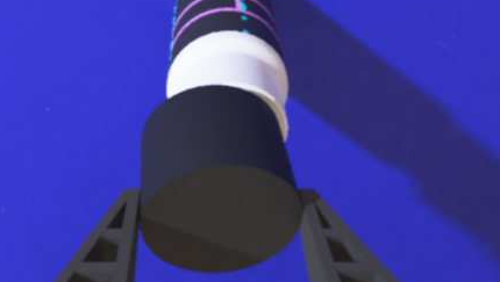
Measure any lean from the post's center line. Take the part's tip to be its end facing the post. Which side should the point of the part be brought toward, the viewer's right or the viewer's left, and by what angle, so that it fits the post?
The viewer's right, 4.2°
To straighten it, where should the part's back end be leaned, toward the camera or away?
It should be leaned toward the camera.
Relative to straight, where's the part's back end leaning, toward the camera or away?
It's leaning away from the camera.
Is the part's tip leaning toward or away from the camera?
It's leaning toward the camera.
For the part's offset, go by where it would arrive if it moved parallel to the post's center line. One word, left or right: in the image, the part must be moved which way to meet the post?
right
